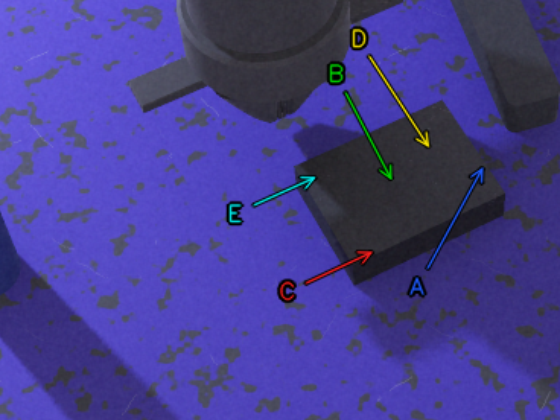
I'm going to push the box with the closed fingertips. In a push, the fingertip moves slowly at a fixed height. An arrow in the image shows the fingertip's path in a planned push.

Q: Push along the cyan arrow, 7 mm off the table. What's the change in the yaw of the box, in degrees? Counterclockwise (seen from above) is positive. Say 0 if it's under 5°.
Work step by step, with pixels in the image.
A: The push goes from (253, 205) to (314, 177).
In the image, it goes mostly right.
The center of mass is at (399, 190).
The push's line passes above the center of mass.
Pushing right, above the center of mass, turns it clockwise.
Answer: -14
